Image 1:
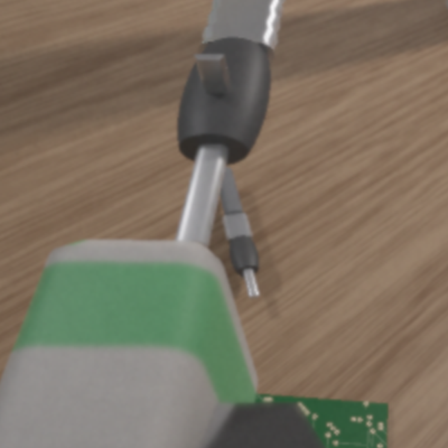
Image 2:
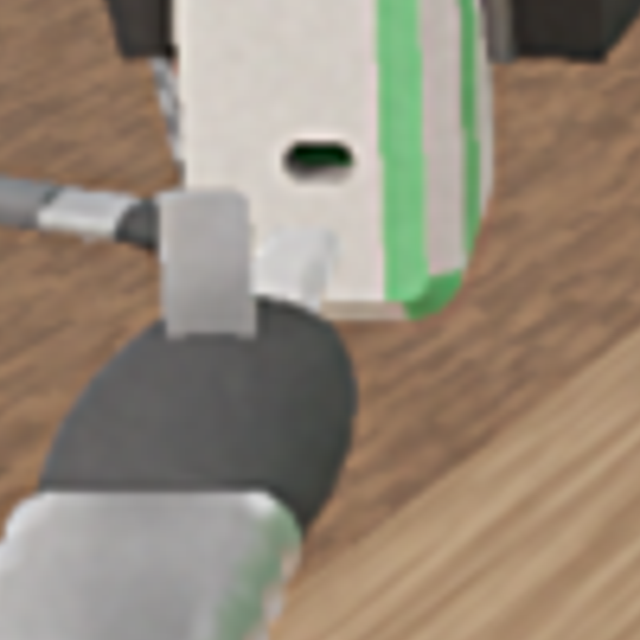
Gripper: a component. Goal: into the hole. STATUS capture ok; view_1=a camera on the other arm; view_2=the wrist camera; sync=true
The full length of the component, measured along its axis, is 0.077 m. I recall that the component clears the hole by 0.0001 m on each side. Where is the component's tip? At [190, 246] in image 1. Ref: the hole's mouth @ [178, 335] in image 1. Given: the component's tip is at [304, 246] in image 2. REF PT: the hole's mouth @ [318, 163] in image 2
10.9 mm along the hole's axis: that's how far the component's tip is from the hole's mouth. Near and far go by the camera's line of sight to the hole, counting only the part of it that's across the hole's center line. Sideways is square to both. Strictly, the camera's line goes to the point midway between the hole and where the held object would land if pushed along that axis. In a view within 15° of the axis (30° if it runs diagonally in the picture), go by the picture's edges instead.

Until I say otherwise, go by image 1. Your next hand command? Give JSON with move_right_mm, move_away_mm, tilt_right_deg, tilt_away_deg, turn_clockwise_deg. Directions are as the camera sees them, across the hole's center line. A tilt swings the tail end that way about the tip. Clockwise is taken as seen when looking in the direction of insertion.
{"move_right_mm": 0.8, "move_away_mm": -0.9, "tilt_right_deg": 0, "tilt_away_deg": 0, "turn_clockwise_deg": 0}
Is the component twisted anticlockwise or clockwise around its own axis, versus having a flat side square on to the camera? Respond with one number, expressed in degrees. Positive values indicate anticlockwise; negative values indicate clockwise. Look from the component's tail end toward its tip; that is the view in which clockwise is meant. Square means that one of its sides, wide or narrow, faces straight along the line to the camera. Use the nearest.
-18
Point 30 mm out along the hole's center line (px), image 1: [228, 116]
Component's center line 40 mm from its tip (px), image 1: [245, 15]
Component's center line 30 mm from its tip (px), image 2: [165, 523]
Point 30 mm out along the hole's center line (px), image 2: [196, 391]
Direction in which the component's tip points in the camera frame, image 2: [-0.04, -0.27, 0.96]
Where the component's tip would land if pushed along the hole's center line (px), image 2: [340, 175]
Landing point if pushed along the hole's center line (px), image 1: [169, 338]
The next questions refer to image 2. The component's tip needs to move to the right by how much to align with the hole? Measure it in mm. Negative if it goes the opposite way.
-1
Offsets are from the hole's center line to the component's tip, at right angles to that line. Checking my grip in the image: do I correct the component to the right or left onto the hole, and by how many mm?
Left, 1 mm
